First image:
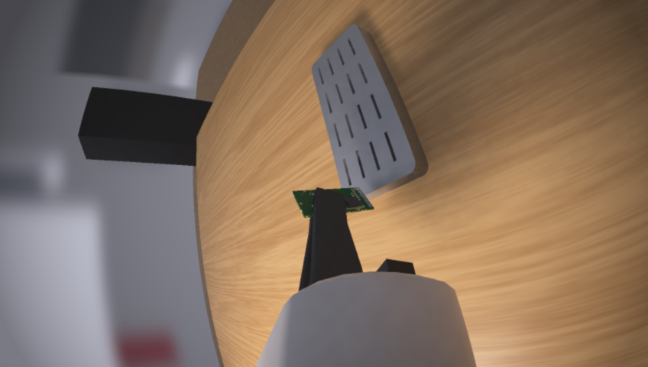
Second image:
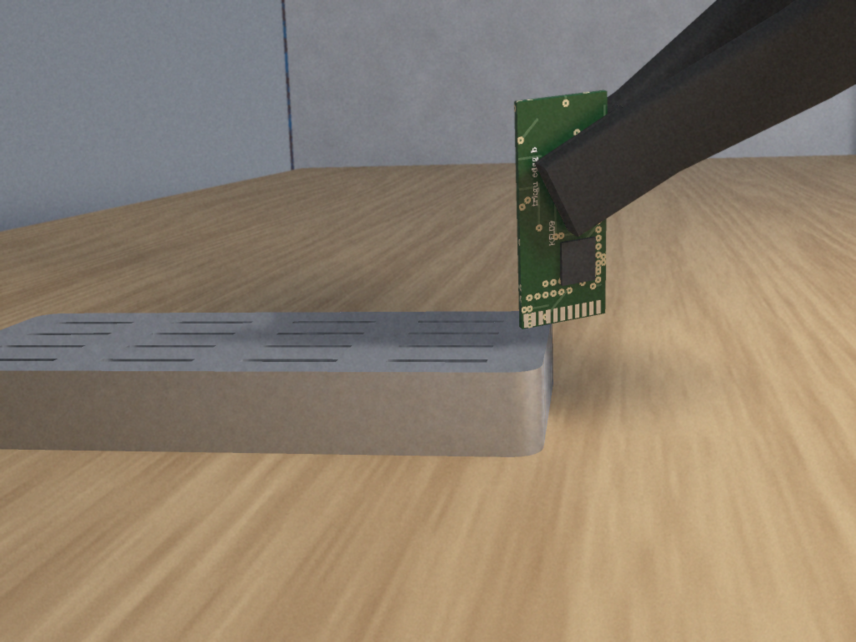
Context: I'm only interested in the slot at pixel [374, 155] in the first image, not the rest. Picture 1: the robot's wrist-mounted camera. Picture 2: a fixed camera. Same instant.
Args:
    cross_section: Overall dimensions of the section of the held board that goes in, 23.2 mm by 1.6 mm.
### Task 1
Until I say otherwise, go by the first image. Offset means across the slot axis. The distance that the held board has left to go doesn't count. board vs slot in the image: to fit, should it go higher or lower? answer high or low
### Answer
high
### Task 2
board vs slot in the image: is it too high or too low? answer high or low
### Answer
low
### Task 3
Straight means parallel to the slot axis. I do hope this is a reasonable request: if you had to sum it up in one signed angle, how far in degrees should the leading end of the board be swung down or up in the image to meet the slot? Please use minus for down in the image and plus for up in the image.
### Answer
-5°
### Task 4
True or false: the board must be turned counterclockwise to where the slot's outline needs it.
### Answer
False
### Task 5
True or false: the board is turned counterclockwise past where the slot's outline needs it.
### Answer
True
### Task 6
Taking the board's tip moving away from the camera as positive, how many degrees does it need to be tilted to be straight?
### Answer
9°
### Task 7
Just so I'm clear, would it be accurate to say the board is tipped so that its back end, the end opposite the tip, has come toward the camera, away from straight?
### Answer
No
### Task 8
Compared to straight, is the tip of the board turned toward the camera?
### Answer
Yes
